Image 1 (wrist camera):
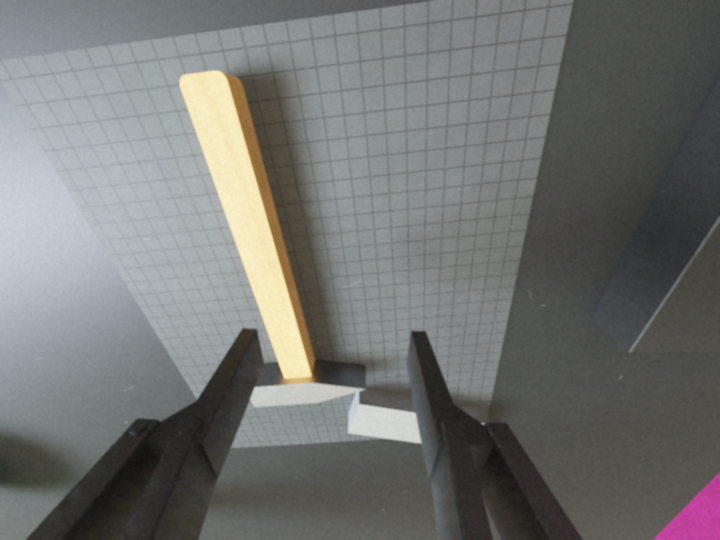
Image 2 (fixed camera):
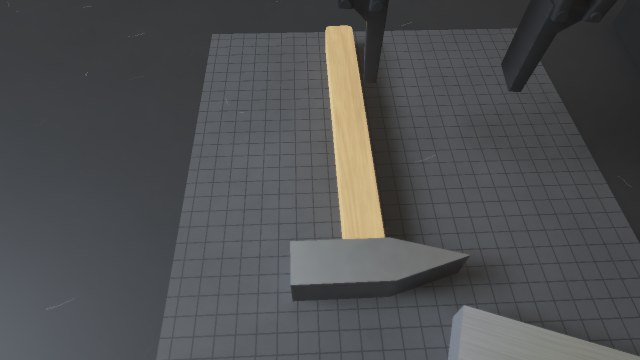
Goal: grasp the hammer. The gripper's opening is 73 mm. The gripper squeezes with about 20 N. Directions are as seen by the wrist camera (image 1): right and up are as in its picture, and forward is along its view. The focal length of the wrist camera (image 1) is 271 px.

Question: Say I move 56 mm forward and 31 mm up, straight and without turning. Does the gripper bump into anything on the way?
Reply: Yes
